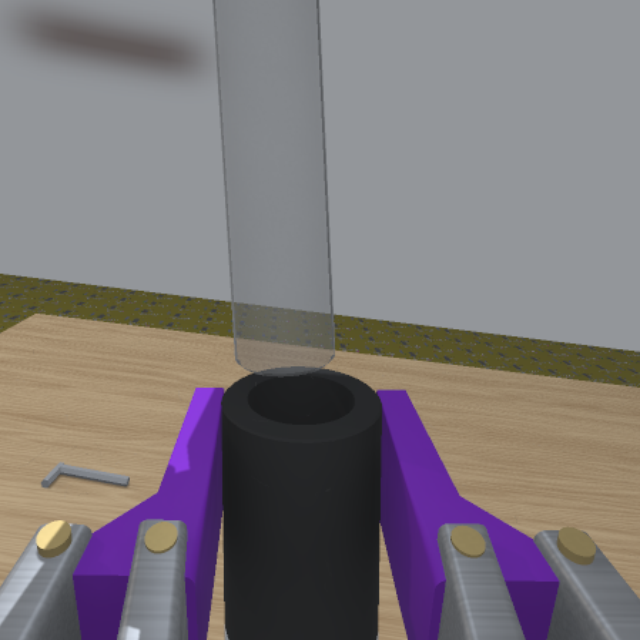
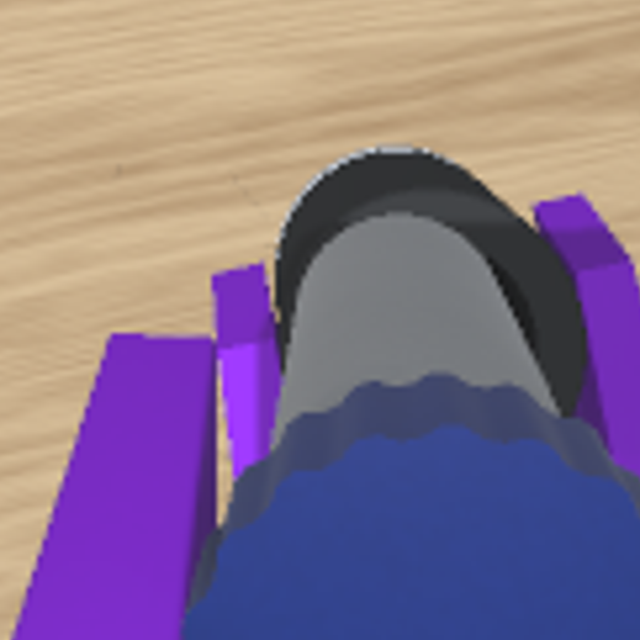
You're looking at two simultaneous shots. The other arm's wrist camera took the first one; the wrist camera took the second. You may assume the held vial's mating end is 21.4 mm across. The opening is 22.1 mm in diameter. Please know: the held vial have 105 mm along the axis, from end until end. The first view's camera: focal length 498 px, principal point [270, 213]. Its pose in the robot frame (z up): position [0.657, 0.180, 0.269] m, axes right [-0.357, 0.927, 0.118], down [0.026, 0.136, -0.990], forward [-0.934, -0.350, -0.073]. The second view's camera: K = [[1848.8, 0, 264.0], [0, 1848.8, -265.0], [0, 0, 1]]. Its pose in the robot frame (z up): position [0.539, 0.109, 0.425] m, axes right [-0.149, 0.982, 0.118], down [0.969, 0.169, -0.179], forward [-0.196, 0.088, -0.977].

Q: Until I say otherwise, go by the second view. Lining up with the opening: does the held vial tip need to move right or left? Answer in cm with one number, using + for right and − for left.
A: 0.40

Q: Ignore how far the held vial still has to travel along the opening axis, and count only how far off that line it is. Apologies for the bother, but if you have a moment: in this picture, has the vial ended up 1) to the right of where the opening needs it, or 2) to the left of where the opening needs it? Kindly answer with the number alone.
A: 2

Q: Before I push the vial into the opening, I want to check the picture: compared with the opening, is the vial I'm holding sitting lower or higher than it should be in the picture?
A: higher

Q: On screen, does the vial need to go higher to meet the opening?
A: No

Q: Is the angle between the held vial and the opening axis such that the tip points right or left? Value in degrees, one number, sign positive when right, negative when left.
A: 3

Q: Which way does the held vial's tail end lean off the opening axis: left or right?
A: Left
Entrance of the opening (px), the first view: [300, 397]
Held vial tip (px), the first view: [285, 358]
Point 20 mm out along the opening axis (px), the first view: [301, 302]
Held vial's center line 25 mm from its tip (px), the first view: [278, 242]
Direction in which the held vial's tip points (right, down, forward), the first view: [0.05, 0.99, 0.08]
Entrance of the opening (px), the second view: [433, 346]
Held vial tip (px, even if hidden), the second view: [399, 320]
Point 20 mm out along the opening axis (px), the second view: [452, 386]
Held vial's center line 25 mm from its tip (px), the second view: [406, 370]
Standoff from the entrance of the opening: 0.66 cm
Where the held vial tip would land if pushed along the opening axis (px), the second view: [395, 309]
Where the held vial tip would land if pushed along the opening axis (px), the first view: [285, 387]
